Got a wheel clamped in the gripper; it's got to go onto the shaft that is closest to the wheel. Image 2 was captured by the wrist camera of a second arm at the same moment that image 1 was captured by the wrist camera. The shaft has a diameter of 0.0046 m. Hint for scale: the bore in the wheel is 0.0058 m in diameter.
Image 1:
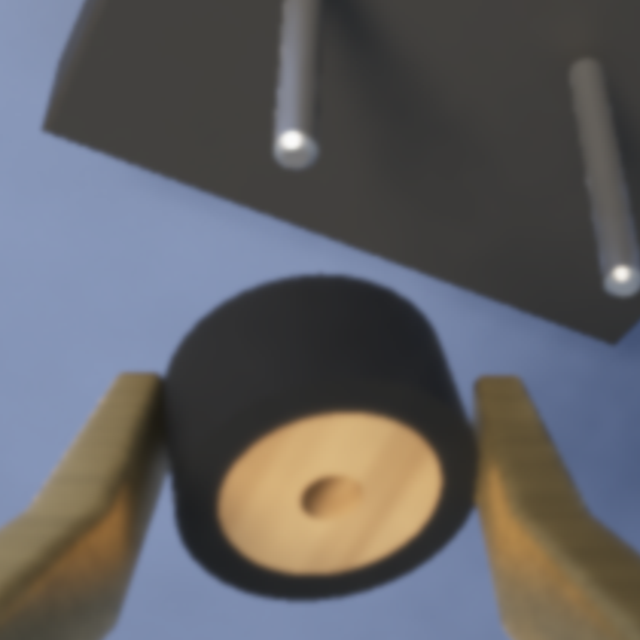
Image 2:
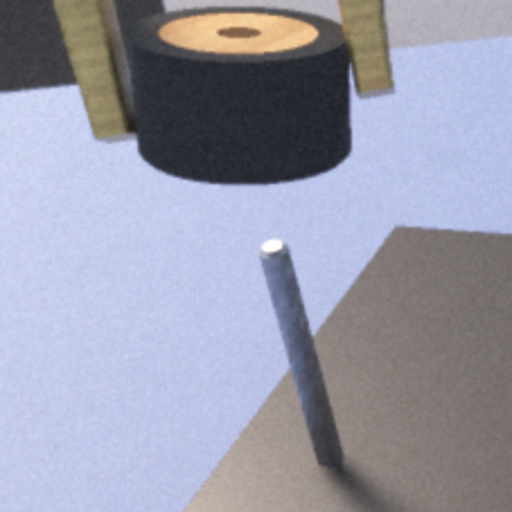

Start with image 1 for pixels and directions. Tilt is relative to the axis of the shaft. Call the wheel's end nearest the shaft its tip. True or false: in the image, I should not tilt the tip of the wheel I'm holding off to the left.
True
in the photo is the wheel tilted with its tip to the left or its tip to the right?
left
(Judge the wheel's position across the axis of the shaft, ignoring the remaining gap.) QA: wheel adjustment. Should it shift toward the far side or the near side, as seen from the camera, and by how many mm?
Near side, 11.6 mm
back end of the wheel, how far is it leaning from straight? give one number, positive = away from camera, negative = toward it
-10°
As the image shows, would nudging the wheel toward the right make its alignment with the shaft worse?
Yes
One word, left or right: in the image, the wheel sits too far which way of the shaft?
right
